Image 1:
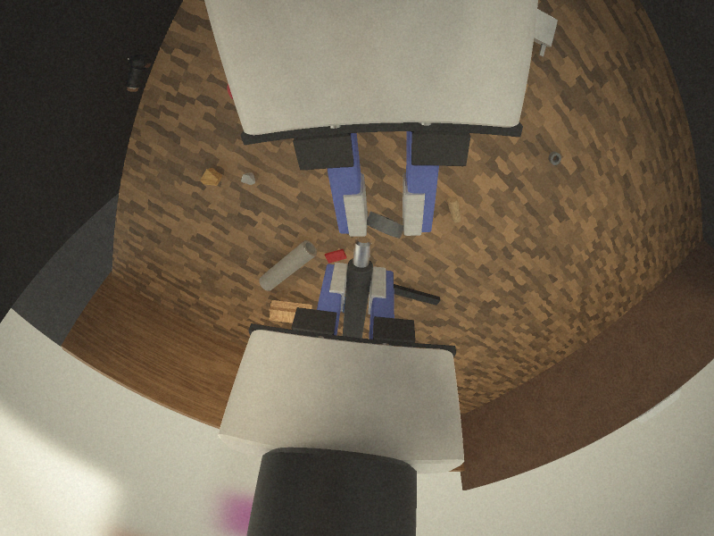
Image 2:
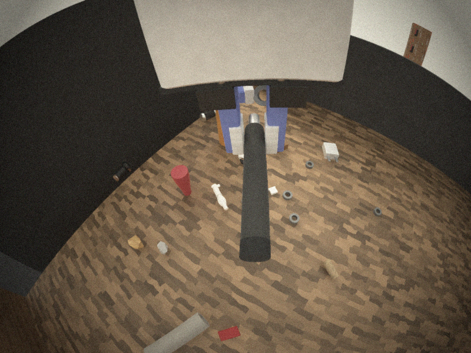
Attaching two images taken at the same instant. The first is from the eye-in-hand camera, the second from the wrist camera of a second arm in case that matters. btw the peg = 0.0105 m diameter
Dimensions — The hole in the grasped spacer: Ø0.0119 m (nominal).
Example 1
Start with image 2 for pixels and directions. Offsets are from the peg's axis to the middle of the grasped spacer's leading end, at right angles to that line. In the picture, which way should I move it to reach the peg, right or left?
left

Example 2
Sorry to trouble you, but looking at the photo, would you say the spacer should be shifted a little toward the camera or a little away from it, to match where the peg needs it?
away

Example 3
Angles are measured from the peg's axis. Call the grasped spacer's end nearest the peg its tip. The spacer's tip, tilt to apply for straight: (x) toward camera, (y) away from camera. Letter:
y

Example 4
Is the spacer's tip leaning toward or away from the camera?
It's leaning toward the camera.

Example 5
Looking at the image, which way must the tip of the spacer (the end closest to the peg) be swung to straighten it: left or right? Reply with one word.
right

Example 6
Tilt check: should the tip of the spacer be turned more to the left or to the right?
right
